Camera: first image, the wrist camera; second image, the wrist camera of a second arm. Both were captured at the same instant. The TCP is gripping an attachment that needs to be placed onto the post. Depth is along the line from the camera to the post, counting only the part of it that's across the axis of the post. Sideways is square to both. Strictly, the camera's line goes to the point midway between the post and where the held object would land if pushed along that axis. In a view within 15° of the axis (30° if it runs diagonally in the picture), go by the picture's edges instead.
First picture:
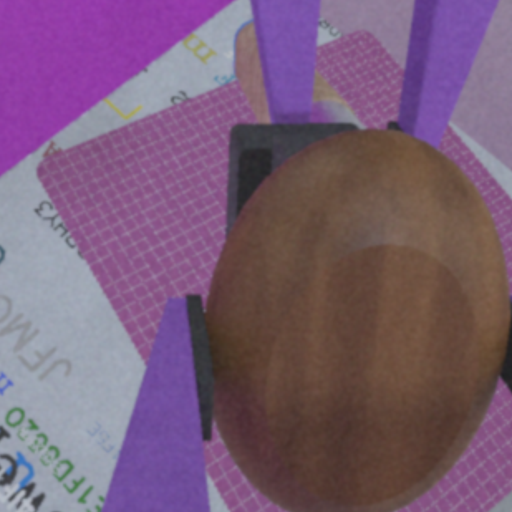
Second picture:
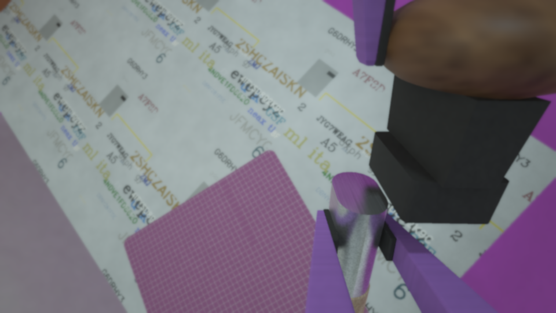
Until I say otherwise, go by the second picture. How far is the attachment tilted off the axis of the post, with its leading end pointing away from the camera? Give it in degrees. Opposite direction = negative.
0

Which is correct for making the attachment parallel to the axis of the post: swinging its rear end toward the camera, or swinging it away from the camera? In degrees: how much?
0°

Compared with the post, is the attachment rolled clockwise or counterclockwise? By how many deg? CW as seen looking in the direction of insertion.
clockwise, 1°

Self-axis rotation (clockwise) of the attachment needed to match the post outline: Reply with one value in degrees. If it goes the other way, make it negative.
-1

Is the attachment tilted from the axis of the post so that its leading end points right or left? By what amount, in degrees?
0°
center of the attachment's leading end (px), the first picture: (288, 205)
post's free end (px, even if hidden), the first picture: (369, 220)
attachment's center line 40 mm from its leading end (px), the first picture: (349, 336)
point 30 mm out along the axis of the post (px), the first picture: (428, 308)
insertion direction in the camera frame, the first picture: [-0.01, -0.35, 0.94]
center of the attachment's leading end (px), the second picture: (418, 189)
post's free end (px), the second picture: (358, 190)
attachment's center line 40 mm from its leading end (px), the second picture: (461, 47)
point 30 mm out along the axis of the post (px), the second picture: (373, 101)
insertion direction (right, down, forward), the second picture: [0.00, 0.89, 0.46]
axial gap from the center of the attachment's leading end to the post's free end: 5 mm
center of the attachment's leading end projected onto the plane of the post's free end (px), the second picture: (414, 201)
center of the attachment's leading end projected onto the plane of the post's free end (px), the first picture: (284, 194)

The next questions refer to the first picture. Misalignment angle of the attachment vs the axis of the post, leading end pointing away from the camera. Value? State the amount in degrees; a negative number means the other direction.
0

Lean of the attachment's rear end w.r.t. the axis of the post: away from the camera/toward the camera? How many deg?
0°

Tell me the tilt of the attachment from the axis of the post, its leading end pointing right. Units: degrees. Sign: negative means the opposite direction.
0

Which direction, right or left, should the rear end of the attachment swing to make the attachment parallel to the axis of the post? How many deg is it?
0°
